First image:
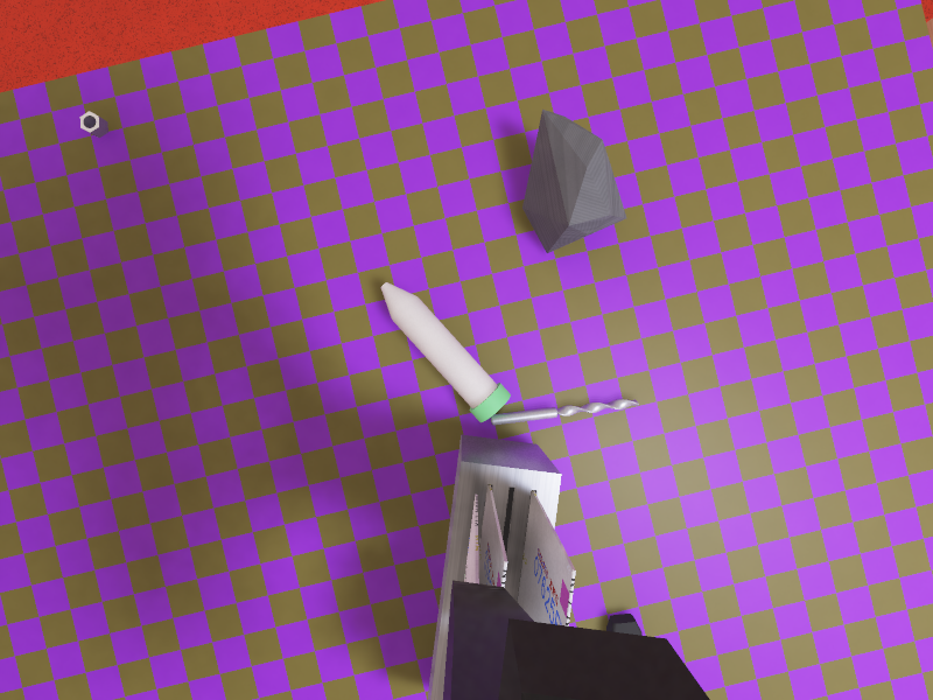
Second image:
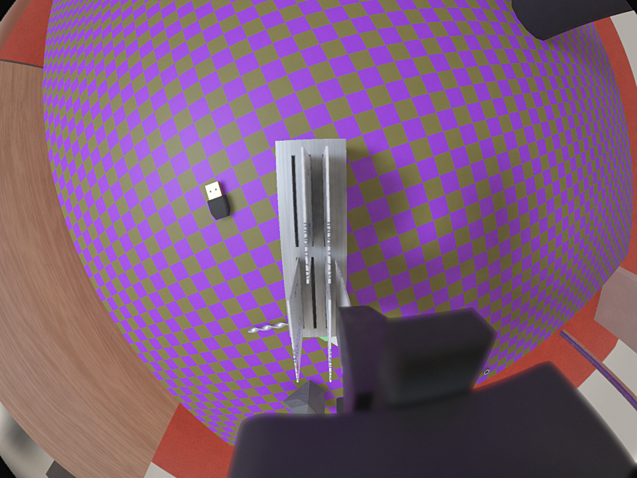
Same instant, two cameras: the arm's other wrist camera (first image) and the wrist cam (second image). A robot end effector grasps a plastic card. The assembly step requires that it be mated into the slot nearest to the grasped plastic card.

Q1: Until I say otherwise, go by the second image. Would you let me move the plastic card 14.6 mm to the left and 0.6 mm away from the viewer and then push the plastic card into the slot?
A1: No. Swing the plastic card's tail end 2° to the left, pivoting on its tip. Then make that move, and guide it straight in.
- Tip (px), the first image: (467, 564)
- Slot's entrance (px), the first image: (503, 555)
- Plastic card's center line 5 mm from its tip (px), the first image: (467, 572)
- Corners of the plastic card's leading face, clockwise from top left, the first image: (474, 497), (477, 497), (460, 630), (457, 630)
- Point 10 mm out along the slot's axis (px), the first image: (506, 571)
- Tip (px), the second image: (336, 299)
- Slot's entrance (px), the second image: (313, 295)
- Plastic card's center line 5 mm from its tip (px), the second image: (337, 303)
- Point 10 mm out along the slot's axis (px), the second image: (313, 303)
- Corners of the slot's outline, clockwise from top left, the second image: (310, 257), (313, 257), (316, 328), (313, 328)
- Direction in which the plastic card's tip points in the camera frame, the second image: [-0.05, -0.27, 0.96]
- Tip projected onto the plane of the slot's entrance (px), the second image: (335, 294)
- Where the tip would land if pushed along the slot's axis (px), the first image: (467, 553)
